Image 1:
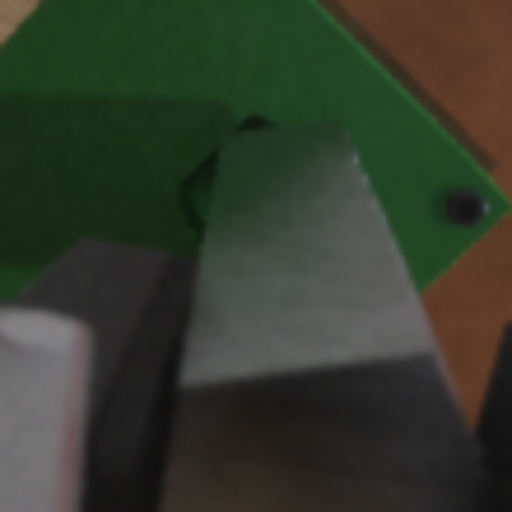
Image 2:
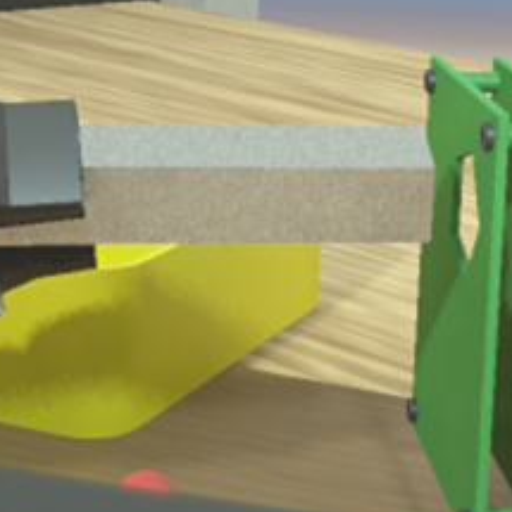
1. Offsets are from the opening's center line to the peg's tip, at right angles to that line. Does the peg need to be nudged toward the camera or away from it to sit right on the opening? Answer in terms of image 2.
Away from it

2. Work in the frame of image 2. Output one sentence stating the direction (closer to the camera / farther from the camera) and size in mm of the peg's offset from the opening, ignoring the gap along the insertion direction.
The peg is 1.3 mm closer to the camera.

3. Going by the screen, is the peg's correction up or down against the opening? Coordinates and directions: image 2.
The correction is down on the screen.
